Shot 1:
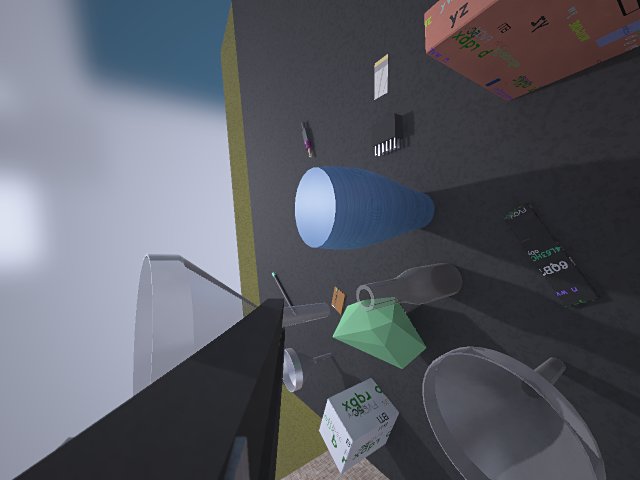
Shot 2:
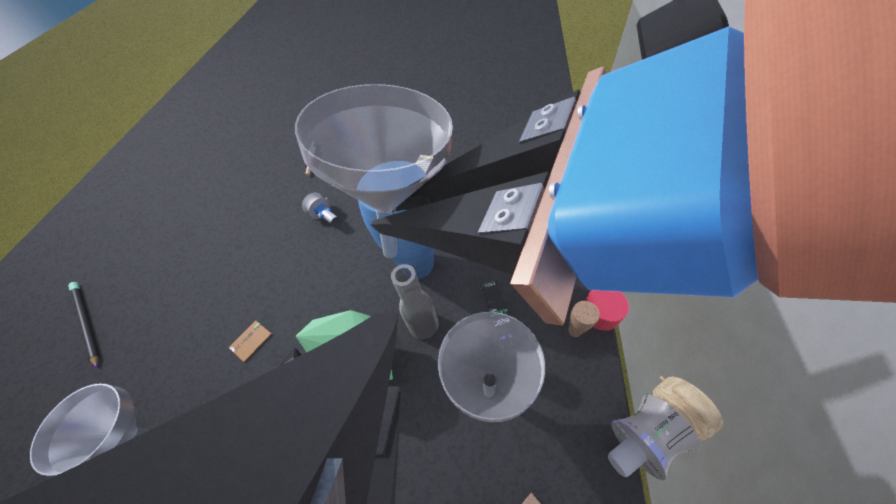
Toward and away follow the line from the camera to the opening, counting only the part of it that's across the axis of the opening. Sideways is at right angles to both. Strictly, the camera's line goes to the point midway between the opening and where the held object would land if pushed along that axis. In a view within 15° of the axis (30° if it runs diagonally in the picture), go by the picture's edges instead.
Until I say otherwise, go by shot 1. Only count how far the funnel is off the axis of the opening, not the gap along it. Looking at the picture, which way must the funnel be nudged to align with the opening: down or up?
Up
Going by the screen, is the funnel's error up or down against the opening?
The error is down on the screen.
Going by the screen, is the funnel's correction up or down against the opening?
The correction is up on the screen.
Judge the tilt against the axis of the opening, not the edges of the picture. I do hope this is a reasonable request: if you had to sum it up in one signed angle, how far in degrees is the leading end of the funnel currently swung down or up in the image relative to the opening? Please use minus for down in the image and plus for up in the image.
-3°
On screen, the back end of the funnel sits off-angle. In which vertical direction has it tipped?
Up
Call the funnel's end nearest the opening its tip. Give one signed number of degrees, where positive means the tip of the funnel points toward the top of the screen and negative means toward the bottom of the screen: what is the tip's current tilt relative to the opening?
-3
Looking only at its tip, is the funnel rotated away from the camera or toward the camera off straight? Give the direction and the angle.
Away from the camera, 10°
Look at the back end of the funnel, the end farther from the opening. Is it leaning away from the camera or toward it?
Toward it
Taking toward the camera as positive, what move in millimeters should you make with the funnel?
1.8 mm
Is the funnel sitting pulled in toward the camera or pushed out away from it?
Pushed out away from the camera, 1.8 mm.
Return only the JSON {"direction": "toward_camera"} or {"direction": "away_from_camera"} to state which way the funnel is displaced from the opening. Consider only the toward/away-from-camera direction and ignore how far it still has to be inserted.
{"direction": "away_from_camera"}
